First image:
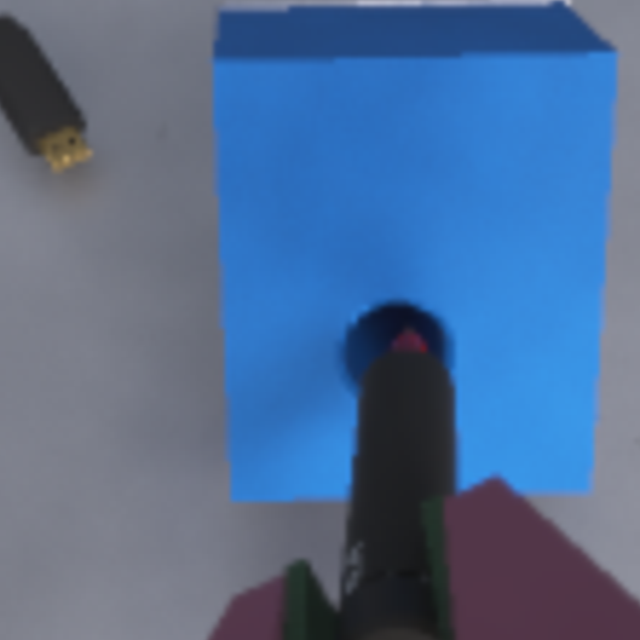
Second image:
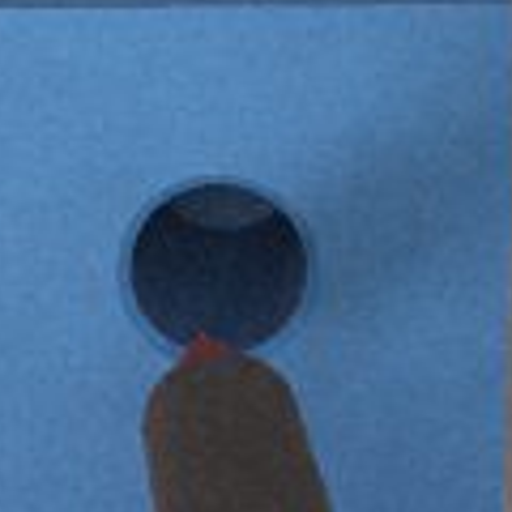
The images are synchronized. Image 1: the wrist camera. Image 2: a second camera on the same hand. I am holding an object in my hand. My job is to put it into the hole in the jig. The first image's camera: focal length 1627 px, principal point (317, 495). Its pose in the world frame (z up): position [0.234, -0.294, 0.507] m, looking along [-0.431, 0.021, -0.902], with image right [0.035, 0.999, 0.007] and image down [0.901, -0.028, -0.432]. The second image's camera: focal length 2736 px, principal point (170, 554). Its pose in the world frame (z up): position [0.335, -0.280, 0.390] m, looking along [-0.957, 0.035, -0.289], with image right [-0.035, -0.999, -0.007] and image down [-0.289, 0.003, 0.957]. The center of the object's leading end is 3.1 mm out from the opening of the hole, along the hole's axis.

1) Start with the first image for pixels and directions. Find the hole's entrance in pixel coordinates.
(396, 355)
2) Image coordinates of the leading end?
(409, 330)
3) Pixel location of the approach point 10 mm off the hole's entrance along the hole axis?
(401, 380)
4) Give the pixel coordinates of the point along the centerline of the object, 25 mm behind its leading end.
(407, 396)
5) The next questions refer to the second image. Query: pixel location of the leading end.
(200, 340)
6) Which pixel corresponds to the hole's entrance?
(218, 273)
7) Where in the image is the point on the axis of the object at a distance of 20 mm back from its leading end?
(217, 411)
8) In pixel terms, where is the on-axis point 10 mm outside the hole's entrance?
(216, 307)
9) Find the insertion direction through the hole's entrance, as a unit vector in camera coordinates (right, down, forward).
[0.03, -0.38, 0.93]
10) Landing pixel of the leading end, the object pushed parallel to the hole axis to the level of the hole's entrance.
(201, 329)
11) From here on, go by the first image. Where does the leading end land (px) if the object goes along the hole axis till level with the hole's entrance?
(407, 322)
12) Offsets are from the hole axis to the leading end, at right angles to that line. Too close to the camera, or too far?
Too close.
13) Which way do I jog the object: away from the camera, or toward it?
away
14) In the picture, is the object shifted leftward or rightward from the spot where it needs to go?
It's shifted rightward.
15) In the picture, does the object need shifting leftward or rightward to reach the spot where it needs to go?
It needs shifting leftward.
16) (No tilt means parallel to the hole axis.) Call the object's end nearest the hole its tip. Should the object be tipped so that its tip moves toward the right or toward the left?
Its tip should move toward the left.
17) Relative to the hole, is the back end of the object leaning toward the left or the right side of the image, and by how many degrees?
Toward the left side, 5.3 degrees
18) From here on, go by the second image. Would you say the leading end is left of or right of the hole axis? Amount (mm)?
1 mm left
